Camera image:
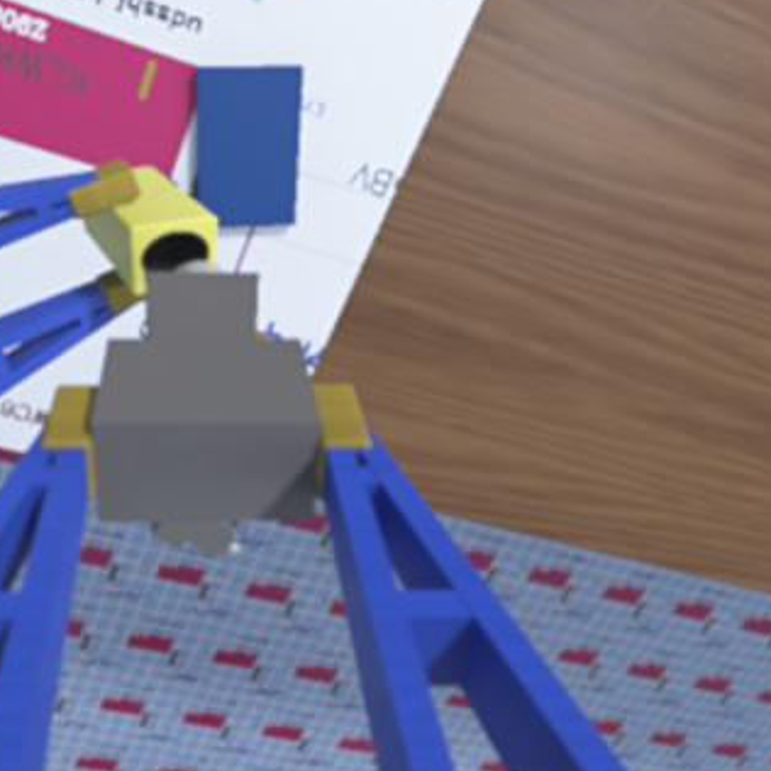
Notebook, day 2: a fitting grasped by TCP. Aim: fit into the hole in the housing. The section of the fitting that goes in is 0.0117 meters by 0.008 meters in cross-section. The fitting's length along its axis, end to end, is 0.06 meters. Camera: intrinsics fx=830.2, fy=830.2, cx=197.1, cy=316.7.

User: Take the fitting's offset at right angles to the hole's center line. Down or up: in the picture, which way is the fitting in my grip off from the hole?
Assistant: down
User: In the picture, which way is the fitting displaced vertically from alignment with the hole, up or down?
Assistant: Down
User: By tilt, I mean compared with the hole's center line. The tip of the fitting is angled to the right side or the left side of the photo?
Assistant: It is angled to the right side.
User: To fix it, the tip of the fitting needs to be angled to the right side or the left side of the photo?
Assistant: It needs to be angled to the left side.
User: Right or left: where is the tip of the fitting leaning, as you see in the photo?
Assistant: right
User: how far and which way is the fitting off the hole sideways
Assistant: 3 mm right
